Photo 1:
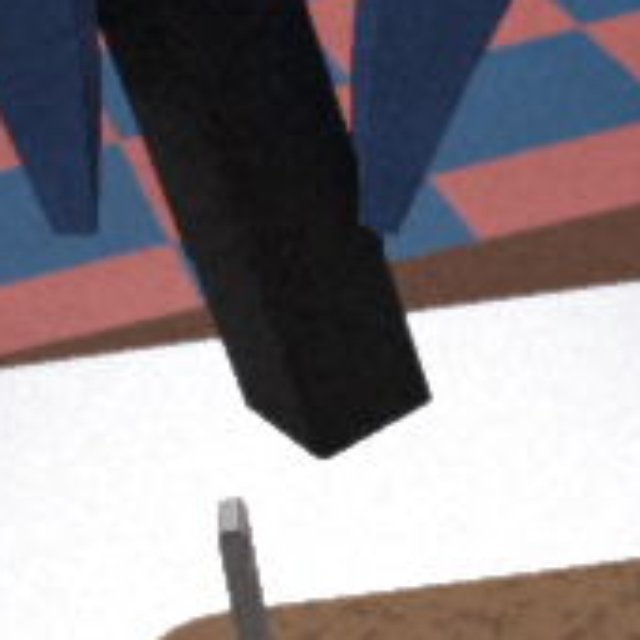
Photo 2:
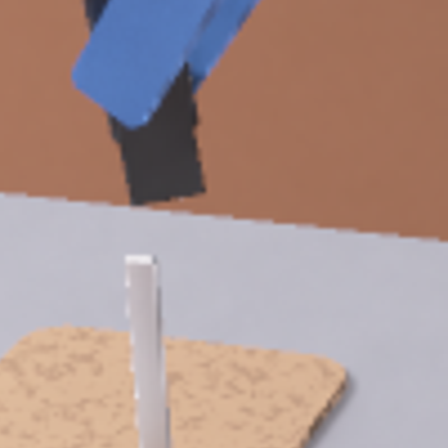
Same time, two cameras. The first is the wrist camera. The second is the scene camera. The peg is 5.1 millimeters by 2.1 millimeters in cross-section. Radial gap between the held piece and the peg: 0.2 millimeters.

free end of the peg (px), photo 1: [230, 513]
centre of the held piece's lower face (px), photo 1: [338, 404]
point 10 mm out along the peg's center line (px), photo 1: [207, 392]
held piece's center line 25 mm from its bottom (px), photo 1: [221, 75]
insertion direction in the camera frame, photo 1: [0.16, 0.88, 0.45]
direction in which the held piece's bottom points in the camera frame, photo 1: [0.31, 0.86, 0.40]
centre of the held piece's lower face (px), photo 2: [166, 187]
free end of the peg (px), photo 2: [141, 257]
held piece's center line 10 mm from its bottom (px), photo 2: [156, 133]
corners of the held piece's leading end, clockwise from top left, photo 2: [126, 179], [200, 166], [206, 194], [131, 208]
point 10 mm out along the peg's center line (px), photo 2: [136, 199]
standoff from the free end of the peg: 8 mm
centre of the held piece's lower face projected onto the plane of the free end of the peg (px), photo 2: [169, 235]
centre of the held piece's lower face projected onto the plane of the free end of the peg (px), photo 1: [354, 508]
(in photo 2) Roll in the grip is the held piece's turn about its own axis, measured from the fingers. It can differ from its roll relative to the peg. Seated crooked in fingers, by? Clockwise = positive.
-26°
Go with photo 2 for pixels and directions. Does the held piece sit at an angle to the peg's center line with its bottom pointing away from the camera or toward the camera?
away
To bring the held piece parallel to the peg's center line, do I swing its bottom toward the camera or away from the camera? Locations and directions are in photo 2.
toward
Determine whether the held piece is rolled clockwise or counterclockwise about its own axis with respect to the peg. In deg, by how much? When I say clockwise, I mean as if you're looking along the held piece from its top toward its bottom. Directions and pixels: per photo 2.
counterclockwise, 27°
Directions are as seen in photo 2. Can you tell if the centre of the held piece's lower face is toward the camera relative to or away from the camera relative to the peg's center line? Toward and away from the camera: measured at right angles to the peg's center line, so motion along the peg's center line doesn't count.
away
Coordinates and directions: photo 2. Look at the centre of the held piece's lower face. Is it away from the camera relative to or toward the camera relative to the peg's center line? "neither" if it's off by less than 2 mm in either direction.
away
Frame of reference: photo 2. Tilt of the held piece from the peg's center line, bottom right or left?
right
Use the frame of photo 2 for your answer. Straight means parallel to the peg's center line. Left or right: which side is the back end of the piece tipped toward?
Left
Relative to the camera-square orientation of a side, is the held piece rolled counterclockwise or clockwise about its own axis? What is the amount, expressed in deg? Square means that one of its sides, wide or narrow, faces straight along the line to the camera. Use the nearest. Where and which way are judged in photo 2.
Unclear from this view: probably between 23° clockwise and 5° counterclockwise. A closer look or another angle would help.
